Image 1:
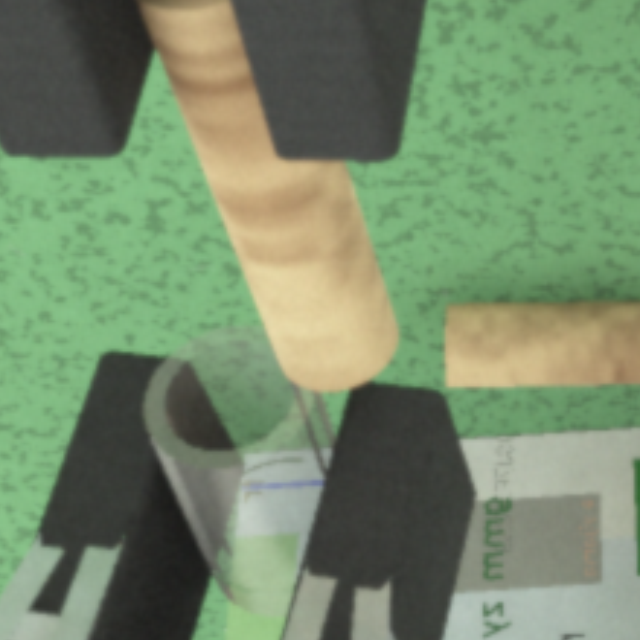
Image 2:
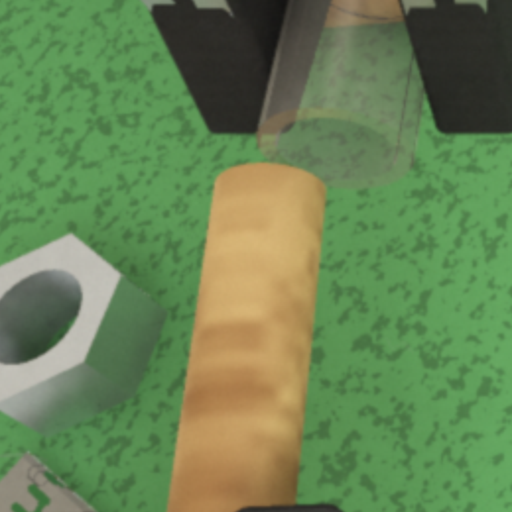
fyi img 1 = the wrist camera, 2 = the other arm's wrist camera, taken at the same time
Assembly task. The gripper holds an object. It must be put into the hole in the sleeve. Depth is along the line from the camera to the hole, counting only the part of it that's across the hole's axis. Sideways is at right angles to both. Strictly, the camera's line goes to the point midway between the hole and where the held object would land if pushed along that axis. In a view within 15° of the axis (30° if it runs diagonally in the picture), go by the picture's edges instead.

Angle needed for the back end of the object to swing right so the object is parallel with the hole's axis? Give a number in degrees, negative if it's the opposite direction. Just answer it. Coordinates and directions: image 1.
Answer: +2
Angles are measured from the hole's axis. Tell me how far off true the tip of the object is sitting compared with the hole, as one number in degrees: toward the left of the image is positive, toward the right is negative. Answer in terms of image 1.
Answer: -2°
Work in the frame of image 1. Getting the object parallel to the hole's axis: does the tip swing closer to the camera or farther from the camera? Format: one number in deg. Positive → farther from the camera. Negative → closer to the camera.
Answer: +5
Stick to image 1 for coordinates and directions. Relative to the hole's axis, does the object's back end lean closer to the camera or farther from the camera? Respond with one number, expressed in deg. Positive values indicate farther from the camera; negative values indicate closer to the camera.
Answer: +5
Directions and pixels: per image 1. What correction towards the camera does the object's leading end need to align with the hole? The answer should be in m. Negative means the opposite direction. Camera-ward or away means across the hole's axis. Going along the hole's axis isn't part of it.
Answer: +0.0009
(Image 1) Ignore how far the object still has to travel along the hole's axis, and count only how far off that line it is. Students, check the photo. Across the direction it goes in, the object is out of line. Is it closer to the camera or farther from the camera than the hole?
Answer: Farther
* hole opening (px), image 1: (230, 395)
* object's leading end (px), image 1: (338, 343)
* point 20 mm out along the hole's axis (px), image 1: (167, 230)
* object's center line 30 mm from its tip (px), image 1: (237, 58)
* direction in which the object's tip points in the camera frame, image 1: [0.09, 0.70, 0.71]
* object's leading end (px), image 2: (271, 188)
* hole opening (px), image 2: (336, 150)
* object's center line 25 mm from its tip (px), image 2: (237, 470)
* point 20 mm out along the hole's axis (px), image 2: (293, 370)
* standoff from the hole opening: 0.0005 m
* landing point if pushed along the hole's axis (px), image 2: (272, 183)
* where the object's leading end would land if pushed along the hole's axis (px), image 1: (339, 347)
